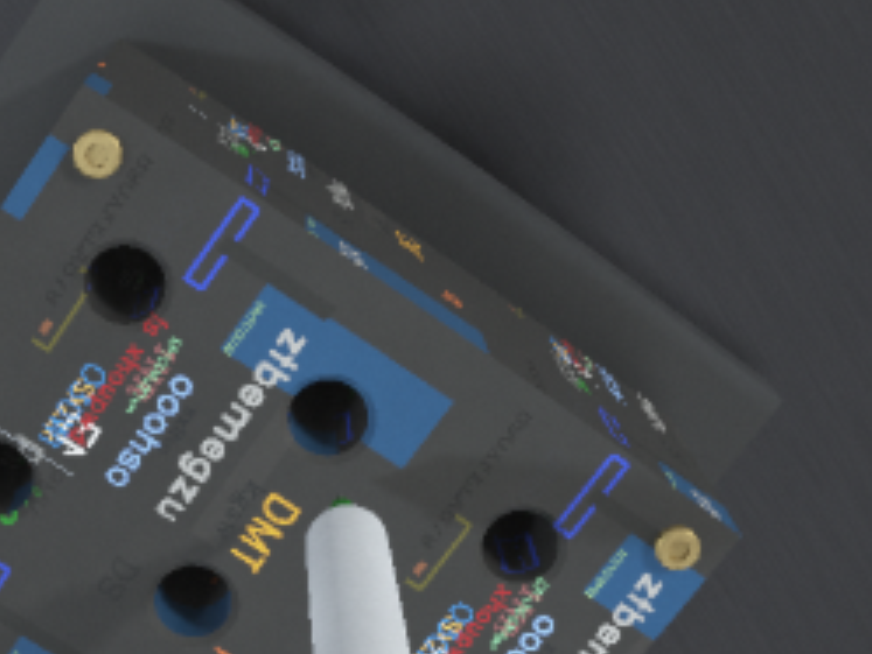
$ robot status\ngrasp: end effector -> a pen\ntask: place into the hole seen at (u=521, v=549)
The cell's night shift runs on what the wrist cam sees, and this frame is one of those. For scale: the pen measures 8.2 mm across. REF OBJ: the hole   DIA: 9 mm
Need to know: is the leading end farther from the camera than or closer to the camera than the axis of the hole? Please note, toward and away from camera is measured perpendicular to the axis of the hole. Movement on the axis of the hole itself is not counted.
Closer

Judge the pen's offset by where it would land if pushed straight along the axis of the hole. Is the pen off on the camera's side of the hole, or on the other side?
the camera's side

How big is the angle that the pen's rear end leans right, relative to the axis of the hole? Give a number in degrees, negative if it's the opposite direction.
1

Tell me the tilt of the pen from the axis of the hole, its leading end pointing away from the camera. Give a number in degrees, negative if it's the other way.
3

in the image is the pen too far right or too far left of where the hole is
too far left

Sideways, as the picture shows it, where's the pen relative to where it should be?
Too far left
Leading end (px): x=340, y=498
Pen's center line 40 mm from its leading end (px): x=357, y=625
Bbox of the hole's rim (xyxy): [482, 513, 560, 585]
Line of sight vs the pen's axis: 17 degrees
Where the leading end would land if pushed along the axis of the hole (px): x=338, y=473
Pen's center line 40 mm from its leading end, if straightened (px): x=352, y=648
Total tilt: 3 degrees
